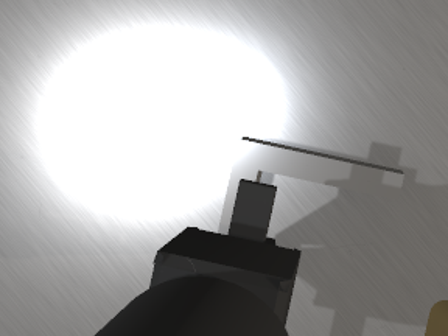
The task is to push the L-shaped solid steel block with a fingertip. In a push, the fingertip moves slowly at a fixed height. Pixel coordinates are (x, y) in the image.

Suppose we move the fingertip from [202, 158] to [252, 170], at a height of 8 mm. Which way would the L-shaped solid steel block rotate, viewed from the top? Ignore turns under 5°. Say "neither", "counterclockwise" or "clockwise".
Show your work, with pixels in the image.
In the image, it goes mostly right.
The center of mass is at [289, 184].
The push's line passes through the center of mass.
Pushing right, through the center of mass, slides it with almost no turn.
Answer: neither
